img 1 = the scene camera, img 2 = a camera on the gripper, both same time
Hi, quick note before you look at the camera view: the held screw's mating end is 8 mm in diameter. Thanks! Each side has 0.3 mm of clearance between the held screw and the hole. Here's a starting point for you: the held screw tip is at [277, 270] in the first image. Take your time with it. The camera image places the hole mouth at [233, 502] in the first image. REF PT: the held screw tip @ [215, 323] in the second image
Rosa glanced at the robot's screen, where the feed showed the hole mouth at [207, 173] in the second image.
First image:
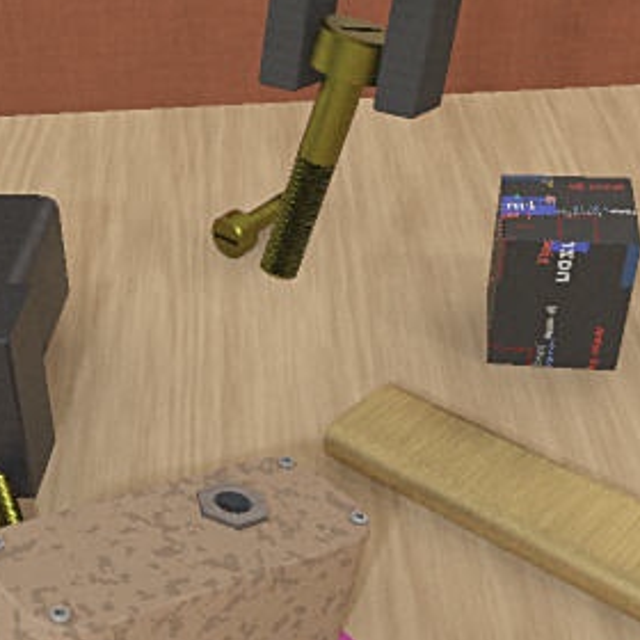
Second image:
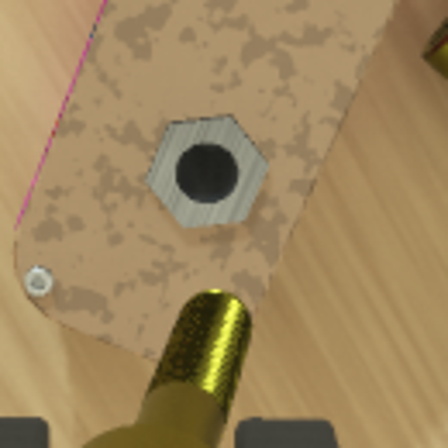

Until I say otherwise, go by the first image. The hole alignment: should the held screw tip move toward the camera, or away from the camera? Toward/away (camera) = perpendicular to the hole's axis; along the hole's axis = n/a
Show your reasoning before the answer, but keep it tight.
The first image: tip at [277, 270], hole at [233, 502]
The second image: tip at [215, 323], hole at [207, 173]
Let g be the gap along the axis, d the offset away from the first image's camera, and s the offset to the right in the first image
s ≈ -1.4 mm
In the first image it looks 46.8 mm out along the axis: 0.84 g + 0.54 d = 46.8
In the second image it looks 15.5 mm out along the axis: 0.27 g + 0.87 d + 0.4 s = 15.5
Solving: g = 54.8 mm, d = 1.5 mm
Answer: Toward
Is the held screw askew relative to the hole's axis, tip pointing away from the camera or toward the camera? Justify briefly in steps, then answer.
If it were straight, the held screw would be seen about 68° from end-on
It's seen about 66° from end-on
Its rear end leans 68 - 66 = 2° toward the camera, so its tip points away from the camera
Answer: Away
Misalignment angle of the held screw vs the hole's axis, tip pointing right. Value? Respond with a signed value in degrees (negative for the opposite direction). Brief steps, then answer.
Tip at [277, 270]
30 mm back along its center line: [327, 129]
If it were straight, that would be at [310, 123]
The difference has a component of 17.6 px right
At about 5.41 px/mm, that's 17.6 / 5.41 = 3.3 mm
Its rear end leans asin(3.3 / 30) = 6° that way, so its tip points left
Answer: -6
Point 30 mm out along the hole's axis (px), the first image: [259, 383]
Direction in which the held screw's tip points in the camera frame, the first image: [-0.23, 0.79, 0.56]
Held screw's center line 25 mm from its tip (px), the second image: [180, 424]
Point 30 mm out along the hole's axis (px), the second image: [203, 242]
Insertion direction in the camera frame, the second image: [0.02, -0.33, 0.94]
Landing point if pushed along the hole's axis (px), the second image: [220, 178]
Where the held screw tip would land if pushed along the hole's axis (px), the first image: [227, 497]
